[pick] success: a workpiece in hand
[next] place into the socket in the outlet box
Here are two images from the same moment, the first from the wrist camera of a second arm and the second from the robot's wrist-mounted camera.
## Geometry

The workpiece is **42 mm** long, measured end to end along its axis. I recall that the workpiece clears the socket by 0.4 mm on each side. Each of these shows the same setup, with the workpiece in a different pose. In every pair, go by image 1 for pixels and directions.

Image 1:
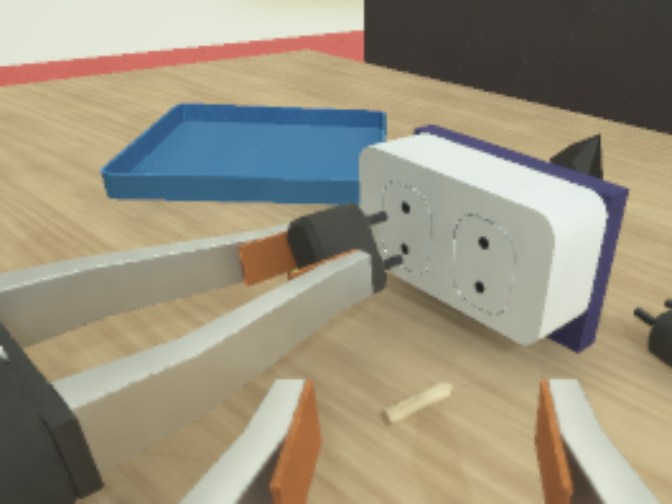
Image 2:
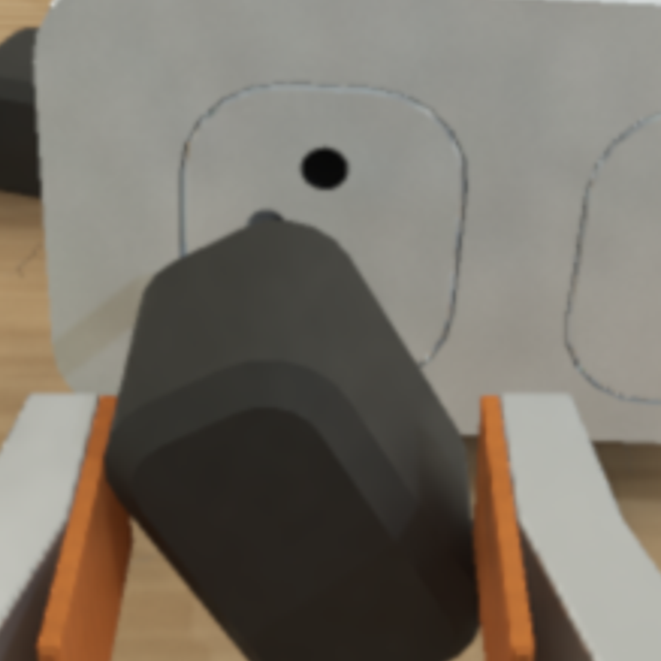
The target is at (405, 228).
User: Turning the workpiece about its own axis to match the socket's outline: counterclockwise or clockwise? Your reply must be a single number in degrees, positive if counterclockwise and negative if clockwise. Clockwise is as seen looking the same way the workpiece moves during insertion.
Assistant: -32
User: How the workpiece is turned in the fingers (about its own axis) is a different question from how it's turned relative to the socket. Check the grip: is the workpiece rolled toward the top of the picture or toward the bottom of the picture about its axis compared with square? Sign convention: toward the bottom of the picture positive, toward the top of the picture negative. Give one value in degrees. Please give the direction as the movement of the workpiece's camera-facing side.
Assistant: -28
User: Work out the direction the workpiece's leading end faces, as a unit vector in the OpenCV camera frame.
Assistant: [0.69, -0.37, 0.62]
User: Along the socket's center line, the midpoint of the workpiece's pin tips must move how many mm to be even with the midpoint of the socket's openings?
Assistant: 6.3 mm

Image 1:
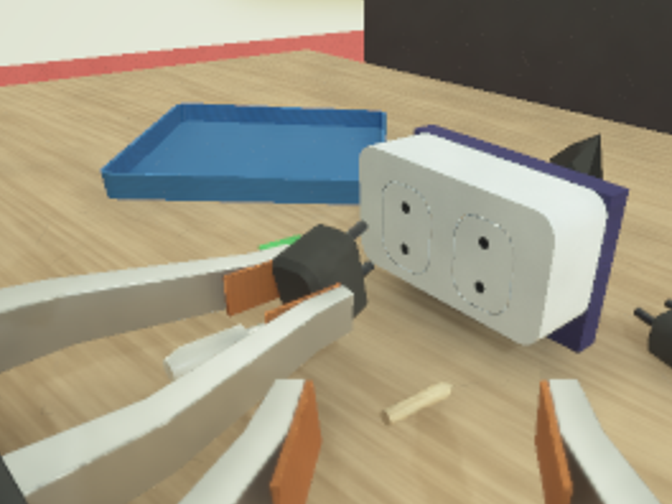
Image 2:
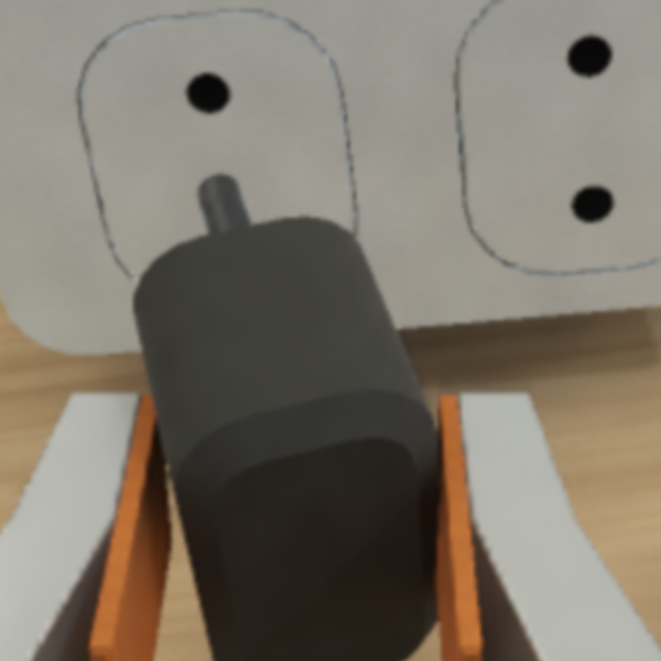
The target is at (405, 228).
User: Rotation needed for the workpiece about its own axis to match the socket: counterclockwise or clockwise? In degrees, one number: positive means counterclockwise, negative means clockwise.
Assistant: 1
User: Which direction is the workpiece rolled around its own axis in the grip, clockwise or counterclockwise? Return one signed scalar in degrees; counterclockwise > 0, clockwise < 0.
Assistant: 4
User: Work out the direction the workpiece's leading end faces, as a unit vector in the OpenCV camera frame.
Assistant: [0.50, -0.61, 0.62]
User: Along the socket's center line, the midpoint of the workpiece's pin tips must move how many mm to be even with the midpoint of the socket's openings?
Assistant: 22.8 mm

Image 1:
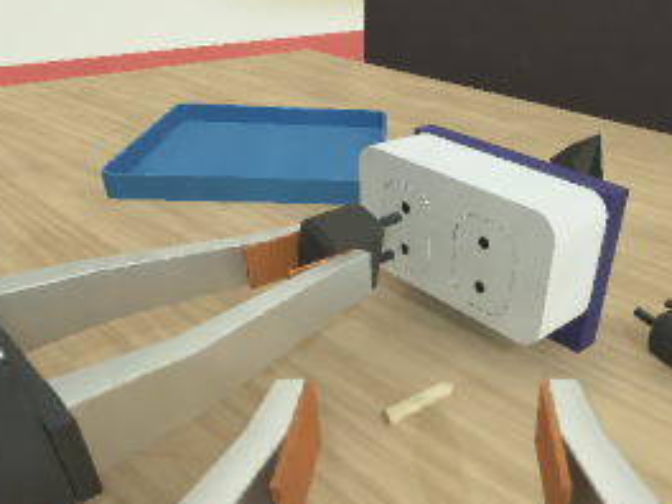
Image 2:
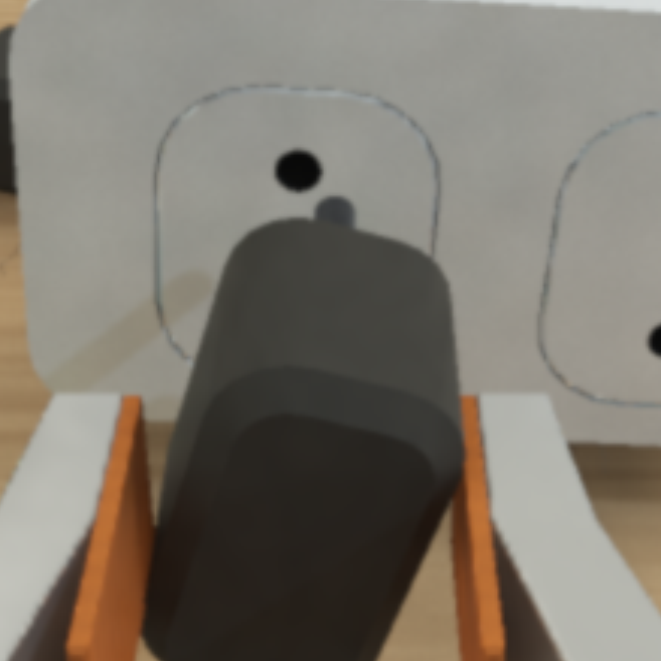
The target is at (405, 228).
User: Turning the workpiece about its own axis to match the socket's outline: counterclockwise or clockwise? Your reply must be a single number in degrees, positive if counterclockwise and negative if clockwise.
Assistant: 14
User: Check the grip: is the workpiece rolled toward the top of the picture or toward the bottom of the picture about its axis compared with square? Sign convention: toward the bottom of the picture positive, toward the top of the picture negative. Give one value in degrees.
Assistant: 17
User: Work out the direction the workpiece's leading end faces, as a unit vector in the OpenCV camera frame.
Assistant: [0.70, -0.40, 0.60]
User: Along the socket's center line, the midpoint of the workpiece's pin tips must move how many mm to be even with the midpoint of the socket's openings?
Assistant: 7.1 mm

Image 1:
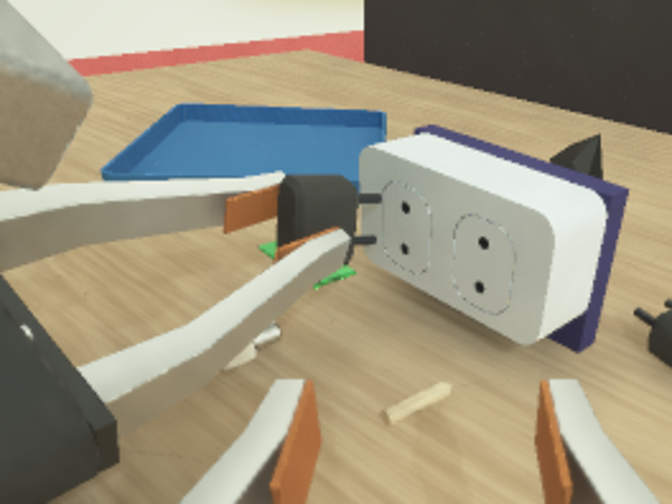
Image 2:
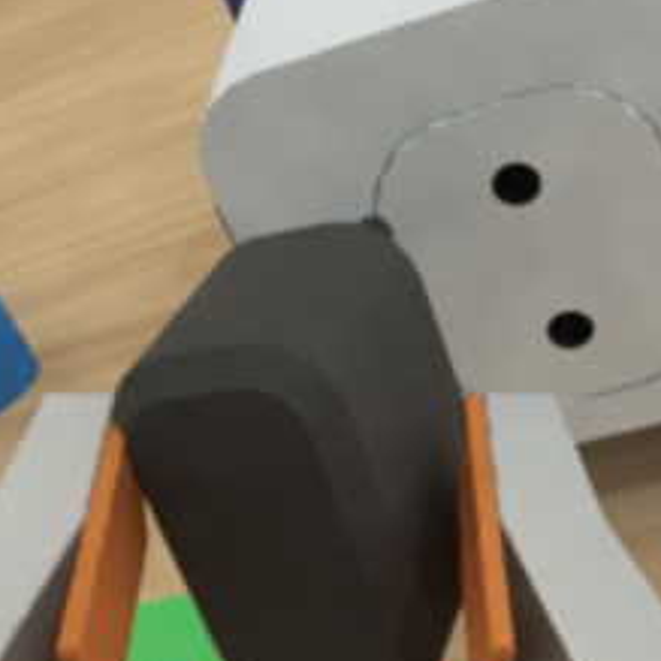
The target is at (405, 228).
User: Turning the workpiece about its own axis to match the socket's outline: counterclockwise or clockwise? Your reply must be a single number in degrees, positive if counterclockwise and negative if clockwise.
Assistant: 0
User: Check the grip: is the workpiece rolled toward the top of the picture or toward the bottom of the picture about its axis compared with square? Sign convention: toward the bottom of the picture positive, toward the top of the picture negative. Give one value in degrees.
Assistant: -20
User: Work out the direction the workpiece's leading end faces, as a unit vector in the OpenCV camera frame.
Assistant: [0.79, -0.16, 0.59]
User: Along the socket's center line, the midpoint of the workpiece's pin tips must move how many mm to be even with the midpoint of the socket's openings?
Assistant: 2.0 mm

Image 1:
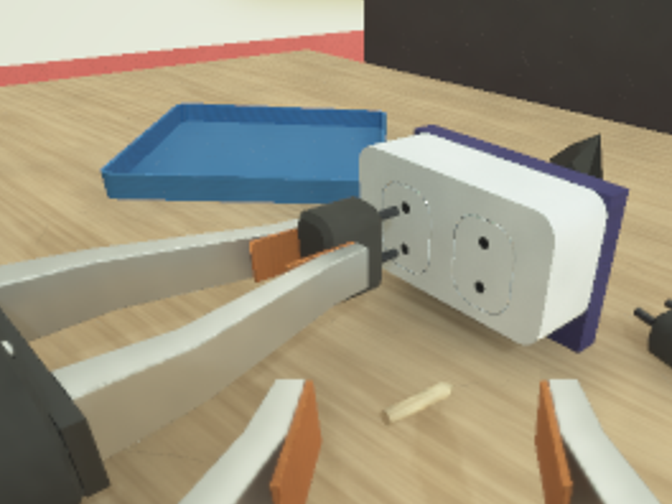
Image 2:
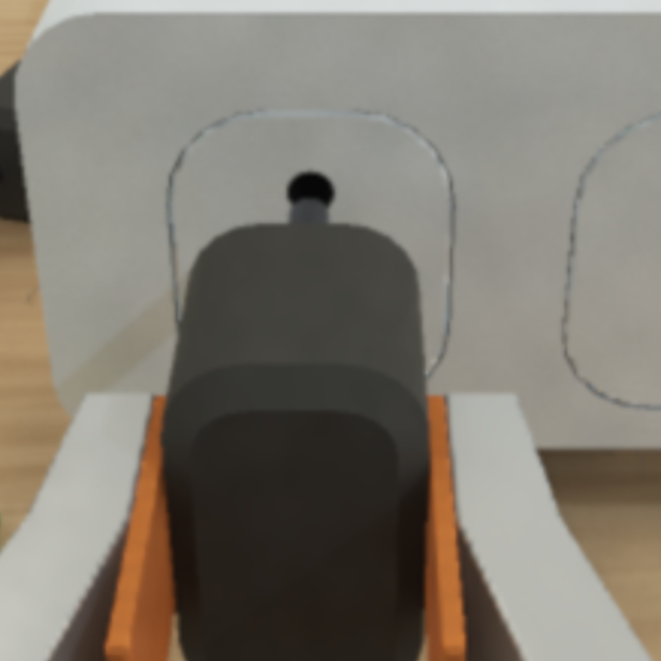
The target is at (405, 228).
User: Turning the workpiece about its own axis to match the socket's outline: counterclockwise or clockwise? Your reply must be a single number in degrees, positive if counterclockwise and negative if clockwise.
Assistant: 0
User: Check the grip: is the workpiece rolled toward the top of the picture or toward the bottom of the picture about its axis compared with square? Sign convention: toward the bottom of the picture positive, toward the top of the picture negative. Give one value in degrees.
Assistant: 0
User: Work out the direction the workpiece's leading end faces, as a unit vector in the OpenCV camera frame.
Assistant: [0.69, -0.37, 0.62]
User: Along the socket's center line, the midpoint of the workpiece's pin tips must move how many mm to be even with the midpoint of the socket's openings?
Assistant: 4.9 mm
